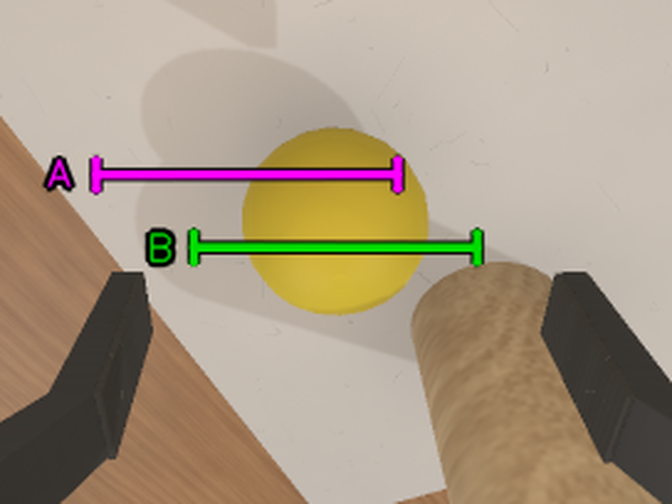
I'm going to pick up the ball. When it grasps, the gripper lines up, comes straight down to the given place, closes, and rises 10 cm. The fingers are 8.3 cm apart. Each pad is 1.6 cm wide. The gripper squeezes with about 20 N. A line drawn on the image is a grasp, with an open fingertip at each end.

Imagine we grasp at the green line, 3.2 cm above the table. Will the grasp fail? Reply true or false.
false
